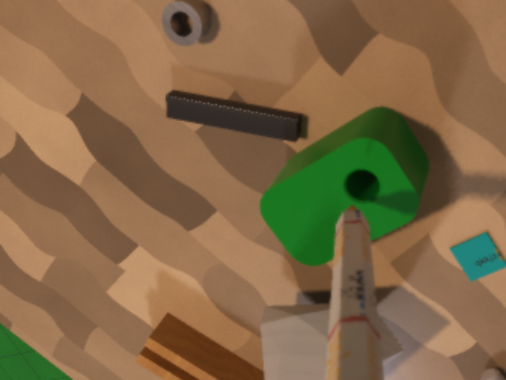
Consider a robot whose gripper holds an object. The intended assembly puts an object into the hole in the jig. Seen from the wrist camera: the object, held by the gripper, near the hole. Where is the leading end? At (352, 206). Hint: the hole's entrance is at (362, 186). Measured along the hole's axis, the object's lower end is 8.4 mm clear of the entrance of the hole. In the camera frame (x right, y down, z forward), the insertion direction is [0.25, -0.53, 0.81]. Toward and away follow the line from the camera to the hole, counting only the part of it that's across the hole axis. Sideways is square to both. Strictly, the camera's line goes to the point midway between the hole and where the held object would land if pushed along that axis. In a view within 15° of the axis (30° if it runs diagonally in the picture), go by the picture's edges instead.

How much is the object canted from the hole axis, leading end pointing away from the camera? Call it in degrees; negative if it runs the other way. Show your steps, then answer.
Leading end at (352, 206)
50 mm back along its center line: (352, 261)
If it were straight, that would be at (308, 301)
The difference has a component of 48.5 px towards the camera
At about 3.42 px/mm, that's 48.5 / 3.42 = 14.2 mm
Its rear end leans asin(14.2 / 50) = 16° that way, so its leading end points away from the camera
Answer: 16
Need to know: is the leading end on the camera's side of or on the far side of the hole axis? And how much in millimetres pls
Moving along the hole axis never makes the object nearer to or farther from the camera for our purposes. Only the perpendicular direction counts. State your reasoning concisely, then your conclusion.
Leading end at (352, 206), hole at (362, 186)
Gap along the axis ≈ 8.4 mm
Pushed straight in, it lands at (357, 194)
Its miss has a component of 8.8 px away from the camera
Scale that way ≈ 2.86 px/mm
Offset = 8.8 / 2.86 = 3.1 mm
Answer: far side, 3.1 mm
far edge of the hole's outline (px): (355, 200)
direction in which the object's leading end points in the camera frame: [0.04, -0.35, 0.94]
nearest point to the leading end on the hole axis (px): (356, 198)
